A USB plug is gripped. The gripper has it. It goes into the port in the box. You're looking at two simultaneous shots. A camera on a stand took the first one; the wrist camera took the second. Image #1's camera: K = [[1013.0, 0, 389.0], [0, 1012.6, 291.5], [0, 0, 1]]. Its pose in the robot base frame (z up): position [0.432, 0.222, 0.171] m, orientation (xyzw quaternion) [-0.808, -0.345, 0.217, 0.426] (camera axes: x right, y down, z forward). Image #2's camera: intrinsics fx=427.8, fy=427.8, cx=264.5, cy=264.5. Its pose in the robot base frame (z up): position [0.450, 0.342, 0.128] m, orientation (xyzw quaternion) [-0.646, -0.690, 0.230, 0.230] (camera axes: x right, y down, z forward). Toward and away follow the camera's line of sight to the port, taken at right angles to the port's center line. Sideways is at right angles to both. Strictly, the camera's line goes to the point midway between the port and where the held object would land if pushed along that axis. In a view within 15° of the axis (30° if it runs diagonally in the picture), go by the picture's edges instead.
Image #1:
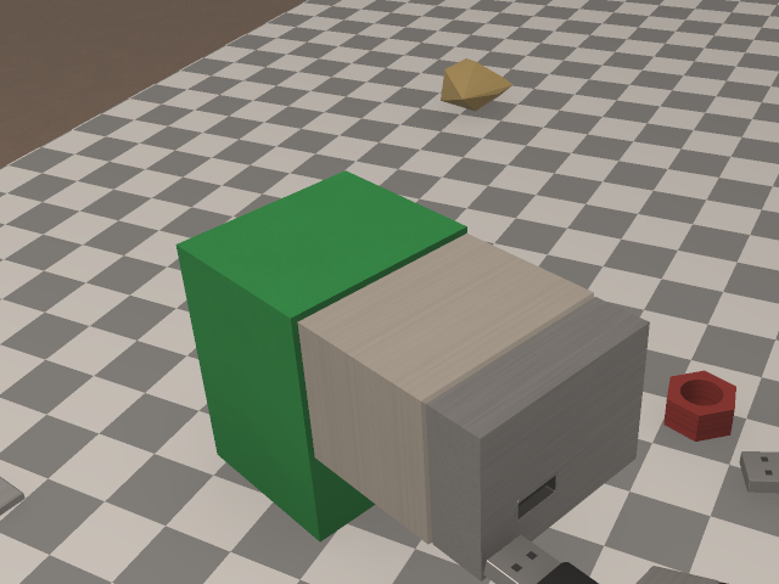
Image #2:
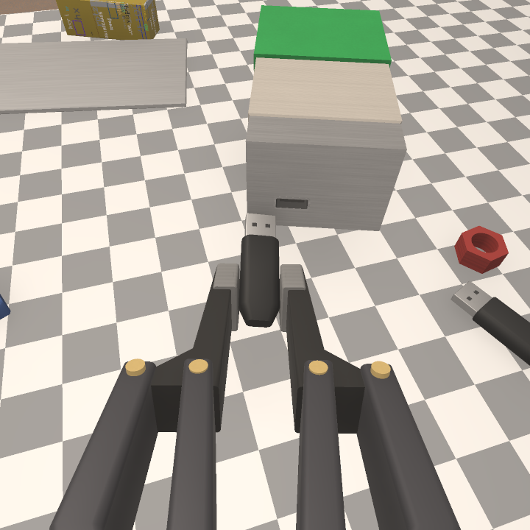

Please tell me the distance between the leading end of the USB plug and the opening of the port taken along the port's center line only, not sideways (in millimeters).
0.9 mm
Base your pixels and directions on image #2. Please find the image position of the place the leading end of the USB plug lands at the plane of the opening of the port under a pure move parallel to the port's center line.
(260, 215)
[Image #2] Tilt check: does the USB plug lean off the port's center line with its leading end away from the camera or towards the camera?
towards
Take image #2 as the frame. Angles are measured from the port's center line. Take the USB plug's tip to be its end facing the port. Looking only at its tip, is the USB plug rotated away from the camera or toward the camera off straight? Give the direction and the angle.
Toward the camera, 5°
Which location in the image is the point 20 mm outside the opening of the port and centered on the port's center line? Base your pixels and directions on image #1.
(610, 545)
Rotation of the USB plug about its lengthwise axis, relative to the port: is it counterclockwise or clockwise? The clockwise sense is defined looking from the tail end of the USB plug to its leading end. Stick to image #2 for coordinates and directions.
clockwise
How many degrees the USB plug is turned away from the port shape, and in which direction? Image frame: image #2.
7° clockwise
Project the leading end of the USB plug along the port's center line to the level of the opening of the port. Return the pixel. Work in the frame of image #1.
(498, 551)
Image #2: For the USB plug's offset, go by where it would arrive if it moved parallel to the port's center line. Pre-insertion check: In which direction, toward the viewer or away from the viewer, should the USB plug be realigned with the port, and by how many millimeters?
Toward the viewer, 7.8 mm
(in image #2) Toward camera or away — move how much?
7.8 mm toward the camera.
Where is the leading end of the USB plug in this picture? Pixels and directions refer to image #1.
(501, 553)
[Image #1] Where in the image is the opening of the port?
(537, 497)
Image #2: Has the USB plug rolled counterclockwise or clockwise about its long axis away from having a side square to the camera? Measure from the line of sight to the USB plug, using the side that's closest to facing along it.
clockwise
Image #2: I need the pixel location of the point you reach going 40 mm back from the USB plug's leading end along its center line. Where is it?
(259, 305)
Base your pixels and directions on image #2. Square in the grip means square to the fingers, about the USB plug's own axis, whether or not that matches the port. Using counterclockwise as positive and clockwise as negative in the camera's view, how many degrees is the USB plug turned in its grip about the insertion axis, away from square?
-7°
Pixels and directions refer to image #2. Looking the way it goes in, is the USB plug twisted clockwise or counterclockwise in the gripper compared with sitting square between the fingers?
It's twisted clockwise in the gripper.
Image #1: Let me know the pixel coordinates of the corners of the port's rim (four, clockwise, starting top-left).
(517, 503), (555, 474), (555, 491), (517, 520)
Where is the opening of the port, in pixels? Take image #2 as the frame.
(291, 203)
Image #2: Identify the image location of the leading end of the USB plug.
(260, 217)
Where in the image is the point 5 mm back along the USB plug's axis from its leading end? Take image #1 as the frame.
(519, 567)
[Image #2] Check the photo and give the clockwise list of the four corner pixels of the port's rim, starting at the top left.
(276, 198), (308, 199), (307, 209), (275, 207)
